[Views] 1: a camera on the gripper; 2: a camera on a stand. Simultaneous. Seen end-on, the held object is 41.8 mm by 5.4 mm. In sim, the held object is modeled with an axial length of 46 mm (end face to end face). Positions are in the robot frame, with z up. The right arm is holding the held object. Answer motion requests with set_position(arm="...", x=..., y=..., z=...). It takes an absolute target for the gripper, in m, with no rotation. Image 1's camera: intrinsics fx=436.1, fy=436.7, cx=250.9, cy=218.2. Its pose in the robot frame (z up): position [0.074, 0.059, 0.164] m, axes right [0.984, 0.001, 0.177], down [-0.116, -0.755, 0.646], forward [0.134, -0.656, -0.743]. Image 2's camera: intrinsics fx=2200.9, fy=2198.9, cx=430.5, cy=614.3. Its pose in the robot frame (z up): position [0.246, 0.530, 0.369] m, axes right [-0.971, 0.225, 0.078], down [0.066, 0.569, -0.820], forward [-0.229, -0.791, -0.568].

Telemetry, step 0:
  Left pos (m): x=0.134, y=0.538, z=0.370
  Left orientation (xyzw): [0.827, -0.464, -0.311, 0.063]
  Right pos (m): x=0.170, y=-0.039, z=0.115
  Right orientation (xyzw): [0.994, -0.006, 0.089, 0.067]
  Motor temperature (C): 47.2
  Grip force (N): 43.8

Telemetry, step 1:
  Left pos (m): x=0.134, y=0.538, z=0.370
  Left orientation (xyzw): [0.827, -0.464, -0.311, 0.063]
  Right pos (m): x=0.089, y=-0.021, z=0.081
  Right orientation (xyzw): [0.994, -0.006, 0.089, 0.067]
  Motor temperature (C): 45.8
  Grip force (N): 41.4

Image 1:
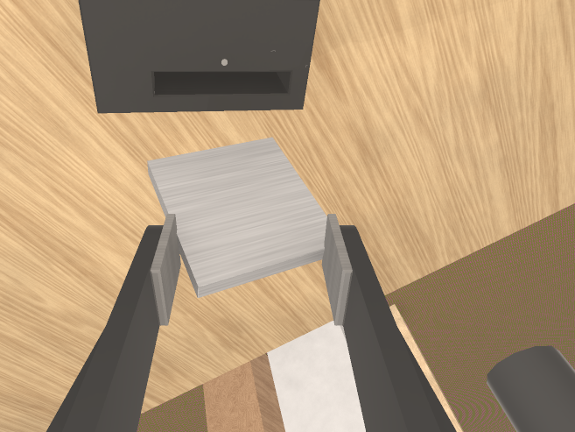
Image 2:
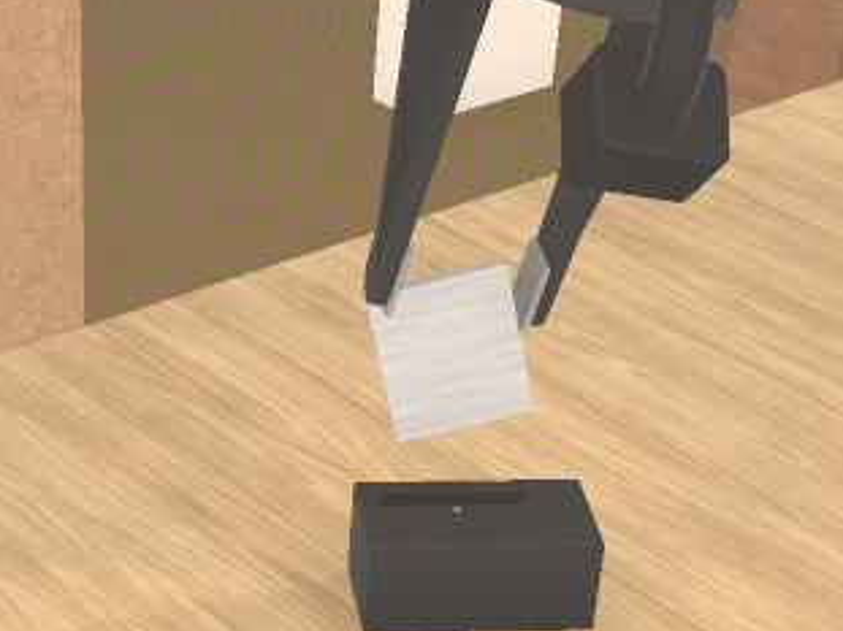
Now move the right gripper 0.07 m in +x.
set_position(arm="right", x=0.159, y=-0.021, z=0.081)
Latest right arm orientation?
[0.994, -0.006, 0.089, 0.067]
